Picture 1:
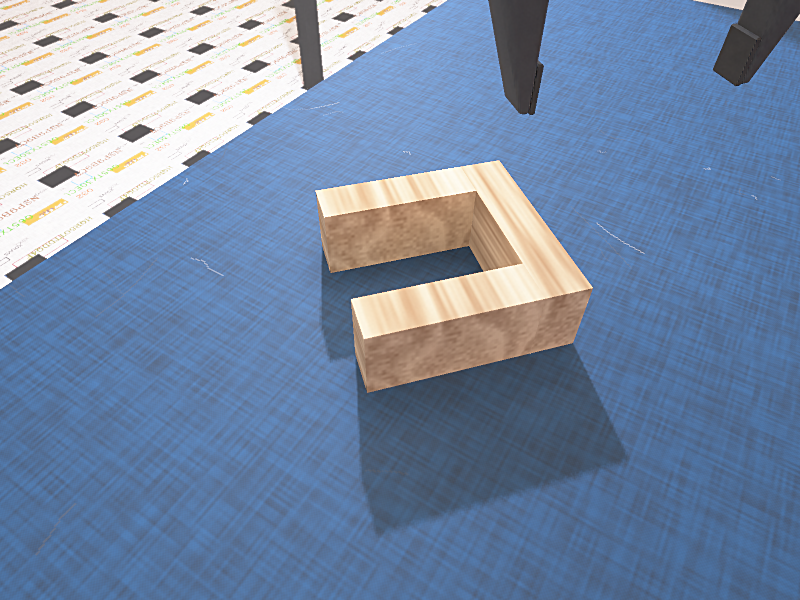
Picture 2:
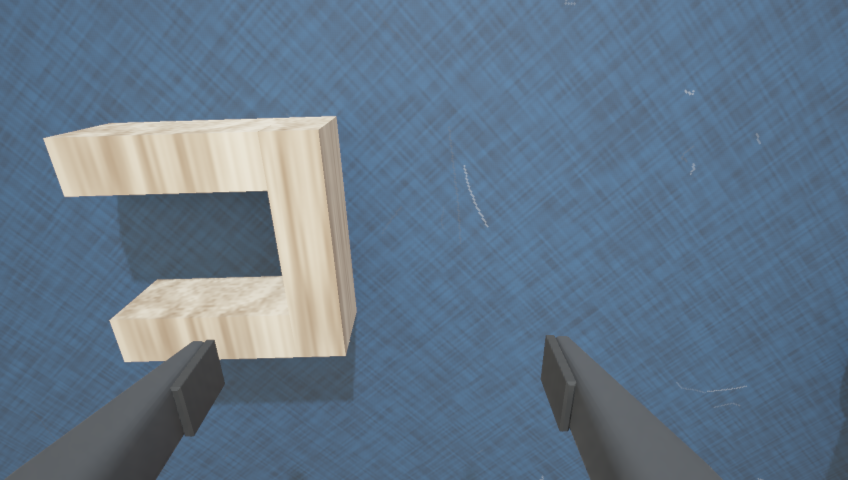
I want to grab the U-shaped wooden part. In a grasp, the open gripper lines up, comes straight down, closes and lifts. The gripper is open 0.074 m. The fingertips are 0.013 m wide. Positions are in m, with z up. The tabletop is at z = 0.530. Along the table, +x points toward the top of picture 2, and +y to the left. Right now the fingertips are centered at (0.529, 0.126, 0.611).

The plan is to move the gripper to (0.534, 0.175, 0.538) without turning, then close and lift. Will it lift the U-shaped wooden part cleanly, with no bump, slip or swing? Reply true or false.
true

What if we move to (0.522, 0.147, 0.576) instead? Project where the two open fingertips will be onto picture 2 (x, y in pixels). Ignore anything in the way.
(205, 307) and (444, 304)

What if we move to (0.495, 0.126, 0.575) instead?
(284, 372) and (504, 369)

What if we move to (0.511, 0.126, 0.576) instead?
(277, 334) and (508, 331)
